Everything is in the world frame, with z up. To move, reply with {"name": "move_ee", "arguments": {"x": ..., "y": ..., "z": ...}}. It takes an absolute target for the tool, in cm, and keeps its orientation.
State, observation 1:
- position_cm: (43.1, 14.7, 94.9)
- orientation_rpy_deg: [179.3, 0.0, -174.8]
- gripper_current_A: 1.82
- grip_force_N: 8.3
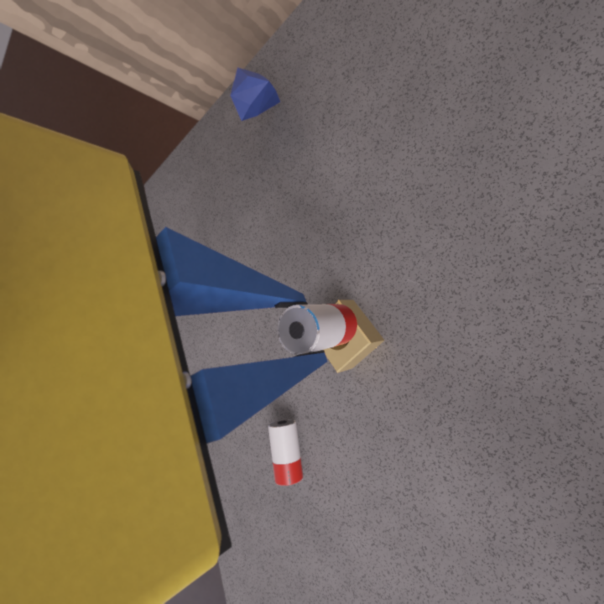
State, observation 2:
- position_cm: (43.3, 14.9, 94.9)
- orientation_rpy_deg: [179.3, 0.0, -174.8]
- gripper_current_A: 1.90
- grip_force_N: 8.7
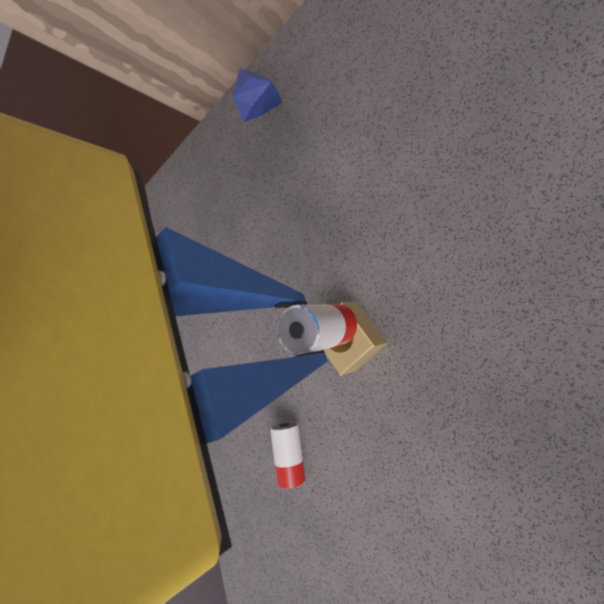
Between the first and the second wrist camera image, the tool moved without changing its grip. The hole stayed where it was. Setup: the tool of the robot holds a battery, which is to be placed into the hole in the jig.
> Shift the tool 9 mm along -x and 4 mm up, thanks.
{"name": "move_ee", "arguments": {"x": 42.4, "y": 14.9, "z": 95.3}}
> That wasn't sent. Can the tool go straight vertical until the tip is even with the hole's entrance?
{"name": "move_ee", "arguments": {"x": 43.3, "y": 14.9, "z": 91.1}}
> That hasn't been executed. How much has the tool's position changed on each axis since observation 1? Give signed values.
(0.2, 0.2, 0.0)
